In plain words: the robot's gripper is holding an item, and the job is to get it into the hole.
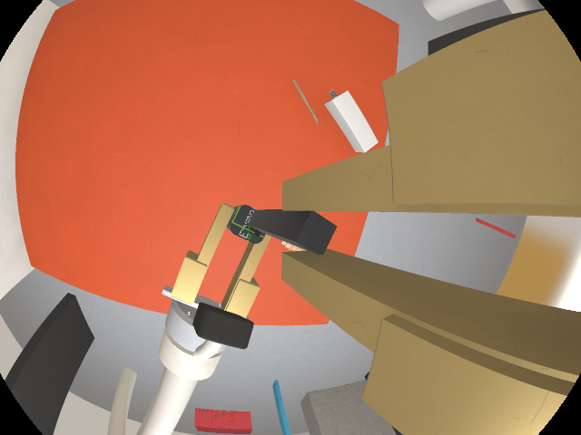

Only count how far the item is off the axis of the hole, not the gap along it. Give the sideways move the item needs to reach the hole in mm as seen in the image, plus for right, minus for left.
-2.0 mm
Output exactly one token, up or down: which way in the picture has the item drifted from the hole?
up
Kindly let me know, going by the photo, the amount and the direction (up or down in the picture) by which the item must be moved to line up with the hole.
Down, 3.8 mm
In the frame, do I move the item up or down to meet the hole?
down
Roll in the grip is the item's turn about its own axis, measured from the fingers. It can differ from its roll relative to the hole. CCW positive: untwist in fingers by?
+29°
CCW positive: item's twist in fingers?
-29°
